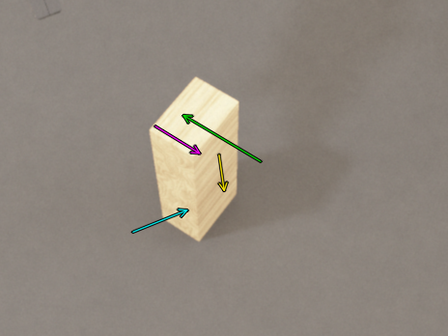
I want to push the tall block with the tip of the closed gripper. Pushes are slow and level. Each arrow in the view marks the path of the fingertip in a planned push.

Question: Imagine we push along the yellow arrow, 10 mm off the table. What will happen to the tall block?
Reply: It slides, and turns clockwise by about 20° (seen from above).
